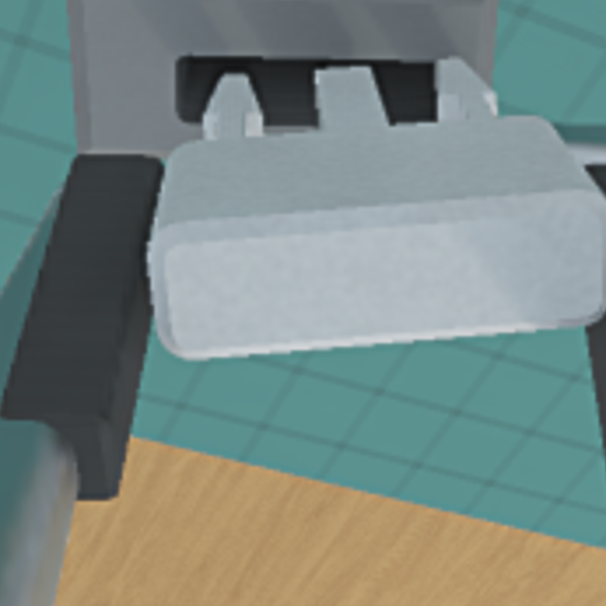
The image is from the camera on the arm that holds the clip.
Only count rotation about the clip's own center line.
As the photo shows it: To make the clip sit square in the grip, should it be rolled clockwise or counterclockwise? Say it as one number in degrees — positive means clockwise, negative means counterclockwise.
+4.5
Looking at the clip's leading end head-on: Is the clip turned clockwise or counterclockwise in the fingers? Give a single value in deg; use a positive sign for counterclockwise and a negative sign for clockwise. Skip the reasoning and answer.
-4.5
